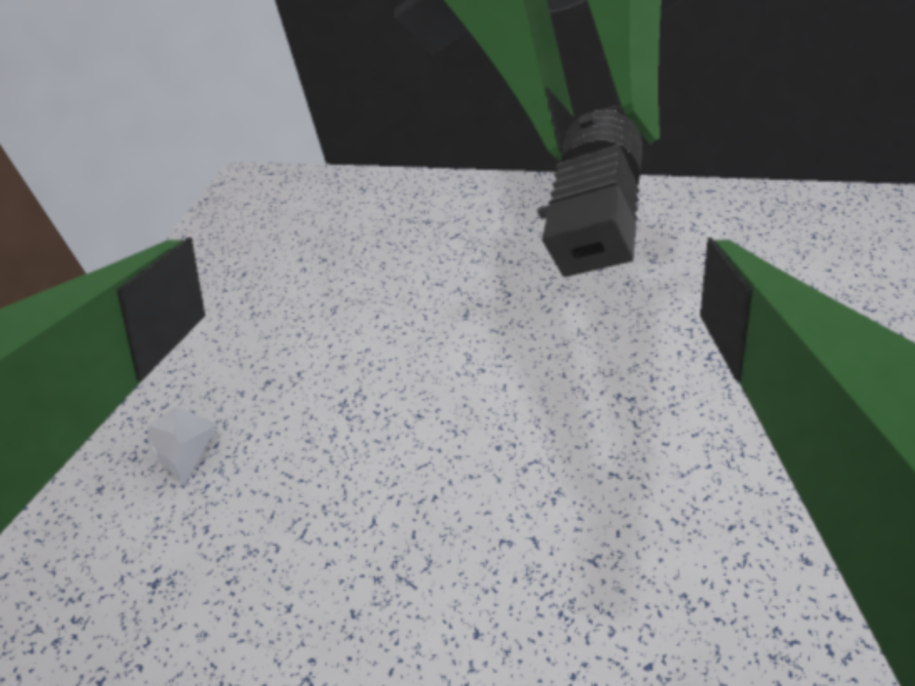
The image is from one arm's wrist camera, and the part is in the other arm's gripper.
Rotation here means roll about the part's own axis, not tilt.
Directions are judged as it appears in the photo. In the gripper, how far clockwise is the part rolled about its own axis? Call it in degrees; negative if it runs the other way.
9

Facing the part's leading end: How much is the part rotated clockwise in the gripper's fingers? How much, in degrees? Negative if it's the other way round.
9
